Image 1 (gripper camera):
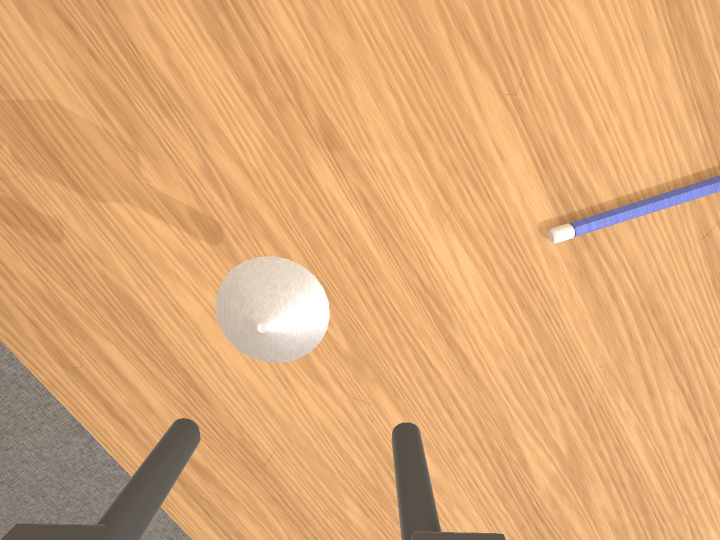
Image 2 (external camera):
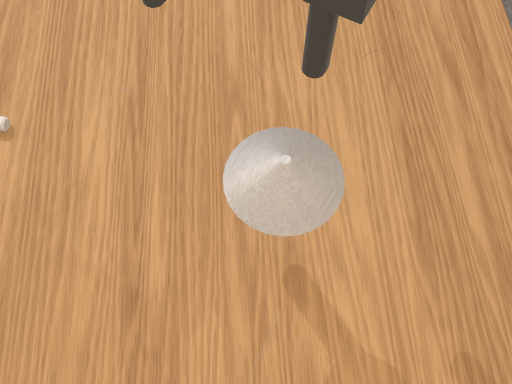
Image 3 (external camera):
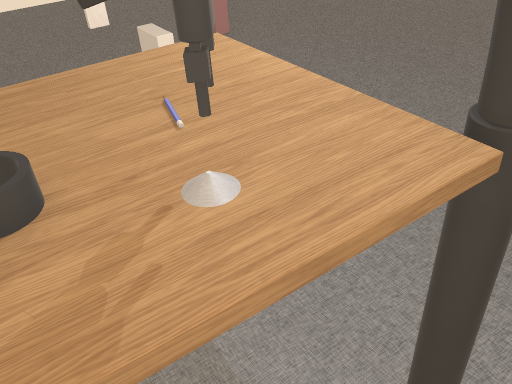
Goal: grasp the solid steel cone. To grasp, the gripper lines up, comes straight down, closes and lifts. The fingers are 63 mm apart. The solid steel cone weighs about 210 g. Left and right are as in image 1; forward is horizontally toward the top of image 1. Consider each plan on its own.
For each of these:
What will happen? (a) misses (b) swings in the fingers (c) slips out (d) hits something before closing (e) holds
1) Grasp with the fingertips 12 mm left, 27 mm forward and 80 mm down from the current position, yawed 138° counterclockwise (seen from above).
a
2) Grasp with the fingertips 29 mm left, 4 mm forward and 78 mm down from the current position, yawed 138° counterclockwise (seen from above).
c
